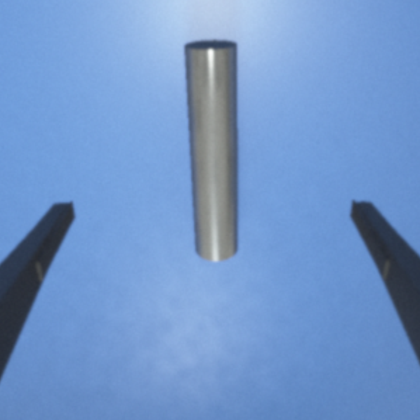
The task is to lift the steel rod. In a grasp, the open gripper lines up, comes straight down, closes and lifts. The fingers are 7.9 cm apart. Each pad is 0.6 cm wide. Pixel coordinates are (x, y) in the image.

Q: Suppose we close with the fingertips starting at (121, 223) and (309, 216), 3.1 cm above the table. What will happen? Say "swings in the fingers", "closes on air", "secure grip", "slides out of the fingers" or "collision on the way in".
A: closes on air
